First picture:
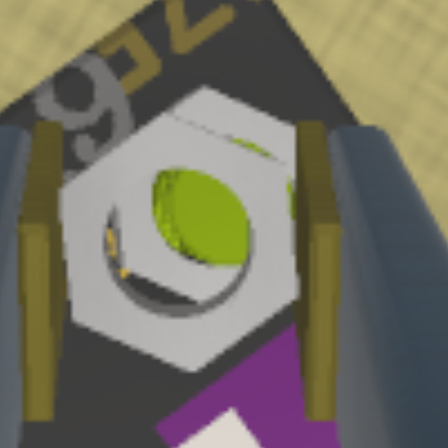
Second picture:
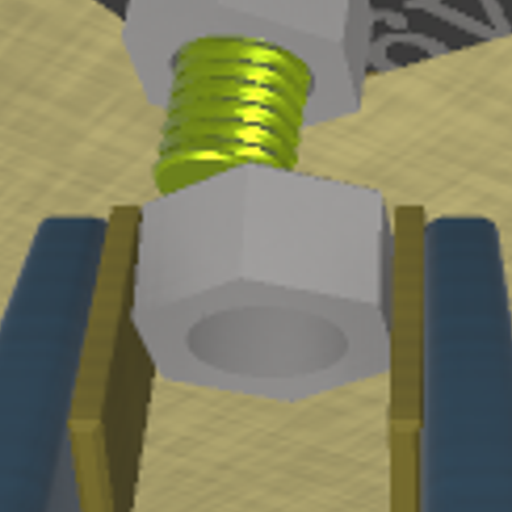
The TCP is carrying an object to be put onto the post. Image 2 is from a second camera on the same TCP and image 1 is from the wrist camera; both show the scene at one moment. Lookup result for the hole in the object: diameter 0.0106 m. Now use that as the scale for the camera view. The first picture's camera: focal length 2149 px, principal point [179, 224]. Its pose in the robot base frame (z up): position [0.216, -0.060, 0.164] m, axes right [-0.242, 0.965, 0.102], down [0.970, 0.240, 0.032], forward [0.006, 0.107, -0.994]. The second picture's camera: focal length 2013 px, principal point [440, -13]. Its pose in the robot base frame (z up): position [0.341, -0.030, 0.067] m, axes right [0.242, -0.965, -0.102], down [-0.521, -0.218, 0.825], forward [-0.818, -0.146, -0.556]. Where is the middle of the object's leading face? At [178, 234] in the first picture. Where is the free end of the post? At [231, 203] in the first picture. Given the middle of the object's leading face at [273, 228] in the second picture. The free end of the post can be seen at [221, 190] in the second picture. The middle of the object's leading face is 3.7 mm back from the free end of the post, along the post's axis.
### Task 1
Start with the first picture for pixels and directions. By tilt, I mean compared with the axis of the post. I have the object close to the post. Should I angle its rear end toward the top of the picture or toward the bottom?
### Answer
Top
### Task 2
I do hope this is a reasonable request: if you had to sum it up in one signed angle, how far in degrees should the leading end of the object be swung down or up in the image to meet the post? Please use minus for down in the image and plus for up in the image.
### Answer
-2°
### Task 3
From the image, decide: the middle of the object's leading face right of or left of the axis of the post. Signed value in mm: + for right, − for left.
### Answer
-4.4
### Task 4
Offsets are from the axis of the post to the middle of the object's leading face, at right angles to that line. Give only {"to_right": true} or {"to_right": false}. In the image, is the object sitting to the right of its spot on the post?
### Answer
{"to_right": false}
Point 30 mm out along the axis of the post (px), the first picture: [292, 214]
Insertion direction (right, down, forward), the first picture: [-0.10, -0.03, 0.99]
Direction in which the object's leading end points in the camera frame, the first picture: [0.00, -0.06, 1.00]
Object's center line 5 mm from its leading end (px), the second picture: [270, 295]
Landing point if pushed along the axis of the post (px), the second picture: [281, 181]
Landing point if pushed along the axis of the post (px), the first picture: [173, 233]
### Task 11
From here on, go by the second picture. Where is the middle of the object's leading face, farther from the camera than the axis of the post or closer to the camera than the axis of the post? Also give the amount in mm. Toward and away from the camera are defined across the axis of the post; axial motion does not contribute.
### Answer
2.9 mm closer
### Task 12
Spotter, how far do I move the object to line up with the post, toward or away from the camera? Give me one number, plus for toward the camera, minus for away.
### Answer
-2.9 mm
